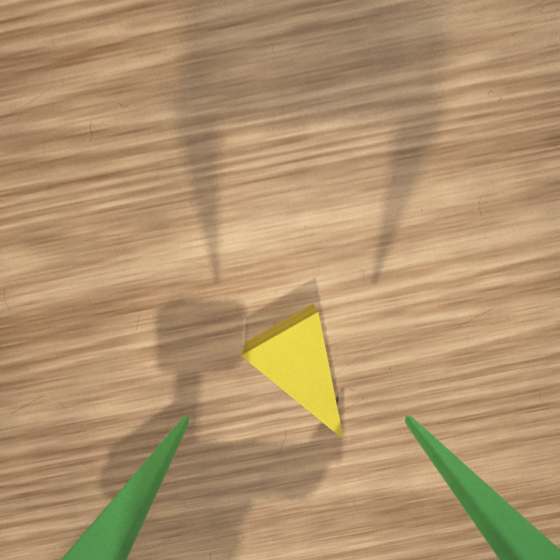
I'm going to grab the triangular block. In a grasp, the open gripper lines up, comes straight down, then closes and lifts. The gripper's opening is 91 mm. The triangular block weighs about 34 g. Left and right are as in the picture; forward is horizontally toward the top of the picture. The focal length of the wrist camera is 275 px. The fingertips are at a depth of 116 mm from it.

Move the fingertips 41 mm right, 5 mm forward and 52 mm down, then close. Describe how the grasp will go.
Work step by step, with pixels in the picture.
Open fingertips: [283, 355] and [432, 356]
Their height above the table: 9 mm
Way in: a finger hits the triangular block at [283, 360].
Answer: A finger hits the triangular block on the way in.

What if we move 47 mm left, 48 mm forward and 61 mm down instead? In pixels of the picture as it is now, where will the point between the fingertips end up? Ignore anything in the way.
[213, 284]

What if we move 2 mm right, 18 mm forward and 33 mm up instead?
[312, 437]

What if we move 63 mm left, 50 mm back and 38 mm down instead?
[182, 455]

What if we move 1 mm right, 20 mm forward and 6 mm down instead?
[299, 367]

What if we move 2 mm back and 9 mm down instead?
[296, 409]

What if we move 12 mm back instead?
[297, 444]

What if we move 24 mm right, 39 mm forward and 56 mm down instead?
[329, 299]

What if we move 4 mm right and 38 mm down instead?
[299, 374]
